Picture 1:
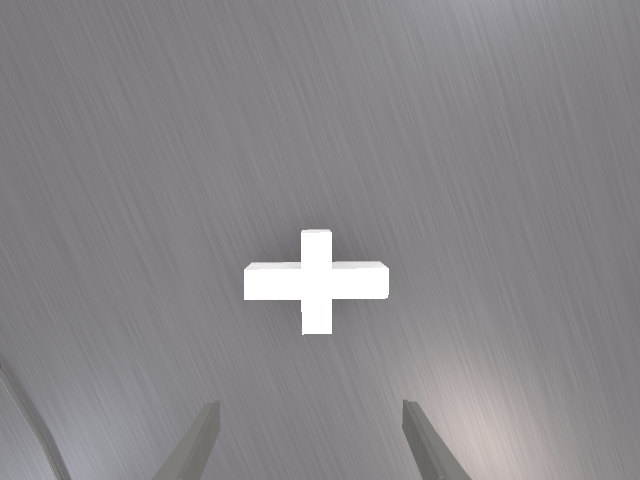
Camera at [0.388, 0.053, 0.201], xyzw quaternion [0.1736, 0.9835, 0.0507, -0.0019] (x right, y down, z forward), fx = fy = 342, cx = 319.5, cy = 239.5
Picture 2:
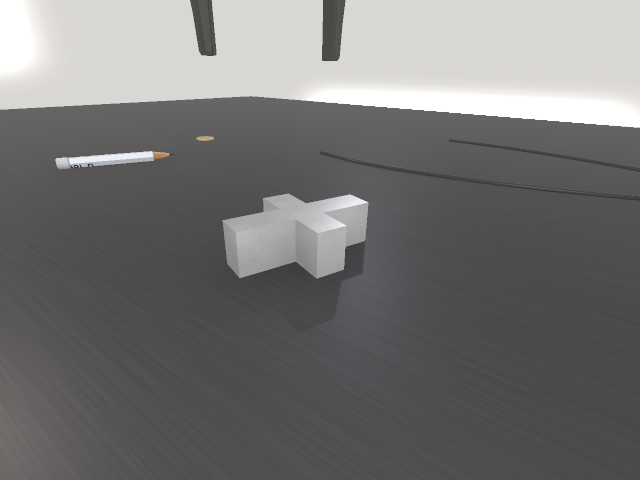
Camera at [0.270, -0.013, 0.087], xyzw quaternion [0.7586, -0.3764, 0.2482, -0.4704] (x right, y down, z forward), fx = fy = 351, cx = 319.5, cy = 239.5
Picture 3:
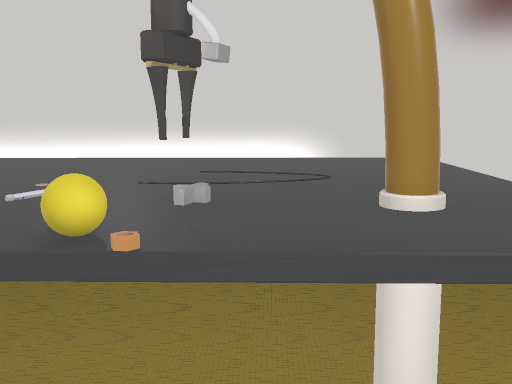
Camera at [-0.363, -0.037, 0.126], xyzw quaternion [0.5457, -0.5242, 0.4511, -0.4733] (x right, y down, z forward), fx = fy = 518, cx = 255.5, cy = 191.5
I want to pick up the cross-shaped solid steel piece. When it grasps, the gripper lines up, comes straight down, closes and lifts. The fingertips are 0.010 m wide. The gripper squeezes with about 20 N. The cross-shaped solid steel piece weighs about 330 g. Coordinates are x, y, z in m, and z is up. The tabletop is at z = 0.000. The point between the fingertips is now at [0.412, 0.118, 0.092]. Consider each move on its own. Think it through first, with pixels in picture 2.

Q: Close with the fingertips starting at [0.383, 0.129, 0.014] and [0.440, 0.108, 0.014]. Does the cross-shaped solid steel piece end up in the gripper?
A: Open fingertips: [229, 219] and [323, 200]
Their height above the table: 0.014 m
Way in: clear.
The fingers overlap it by 0.009 m from their tips.
Width at the pads: 0.015 m
Once gripped, the pads press on it head-on.
Weight: about 330 g
Center of mass: [301, 231], 0.026 m horizontally from the middle of where it's gripped
The pads can hold that.
Answer: Yes.

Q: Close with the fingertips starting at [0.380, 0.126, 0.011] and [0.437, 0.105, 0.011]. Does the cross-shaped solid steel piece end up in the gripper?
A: Open fingertips: [228, 228] and [323, 208]
Their height above the table: 0.011 m
Way in: clear.
The fingers overlap it by 0.012 m from their tips.
Width at the pads: 0.015 m
Once gripped, the pads press on it head-on.
Weight: about 330 g
Center of mass: [301, 231], 0.025 m horizontally from the middle of where it's gripped
The pads can hold that.
Answer: Yes

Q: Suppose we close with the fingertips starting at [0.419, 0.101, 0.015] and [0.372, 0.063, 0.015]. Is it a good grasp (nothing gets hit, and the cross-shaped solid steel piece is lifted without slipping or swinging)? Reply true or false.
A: Open fingertips: [310, 211] and [313, 264]
Their height above the table: 0.015 m
Way in: clear.
The fingers overlap it by 0.008 m from their tips.
Width at the pads: 0.042 m
Once gripped, the pads press on it about 15° from head-on.
Weight: about 330 g
Center of mass: [301, 231], 0.007 m horizontally from the middle of where it's gripped
The pads can hold that.
Answer: true

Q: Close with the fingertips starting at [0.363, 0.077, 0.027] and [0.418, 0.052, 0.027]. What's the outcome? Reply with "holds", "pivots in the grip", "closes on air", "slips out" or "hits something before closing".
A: Open fingertips: [273, 236] and [391, 211]
Their height above the table: 0.027 m
Way in: clear.
Between the pads: nothing. They close 0.004 m short of it.
Answer: closes on air

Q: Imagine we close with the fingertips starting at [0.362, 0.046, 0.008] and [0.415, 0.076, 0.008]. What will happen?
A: Open fingertips: [334, 305] and [344, 237]
Their height above the table: 0.008 m
Way in: a finger hits the cross-shaped solid steel piece at [336, 209].
Answer: A finger hits the cross-shaped solid steel piece on the way in.

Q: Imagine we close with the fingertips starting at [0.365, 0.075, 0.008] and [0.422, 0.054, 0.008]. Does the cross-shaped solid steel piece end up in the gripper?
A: Open fingertips: [280, 275] and [386, 243]
Their height above the table: 0.008 m
Way in: clear.
The fingers overlap it by 0.015 m from their tips.
Width at the pads: 0.015 m
Once gripped, the pads press on it head-on.
Weight: about 330 g
Center of mass: [301, 231], 0.026 m horizontally from the middle of where it's gripped
The pads can hold that.
Answer: Yes.
